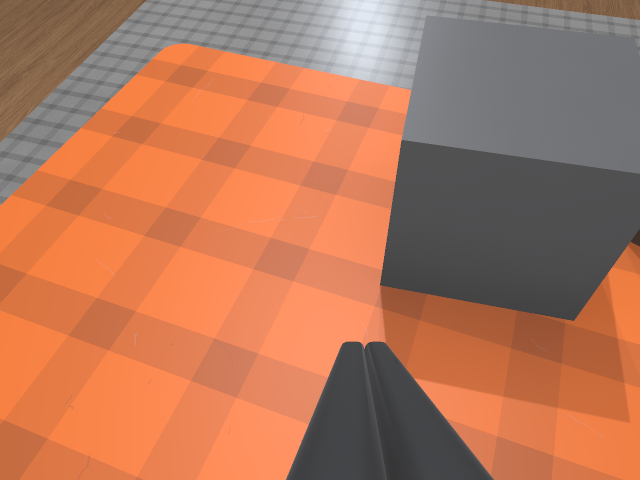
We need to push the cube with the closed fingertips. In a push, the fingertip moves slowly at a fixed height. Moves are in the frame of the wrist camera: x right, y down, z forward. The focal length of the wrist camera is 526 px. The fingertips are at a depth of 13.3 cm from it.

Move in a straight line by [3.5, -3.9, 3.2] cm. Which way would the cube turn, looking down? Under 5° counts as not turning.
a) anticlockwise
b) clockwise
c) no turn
c
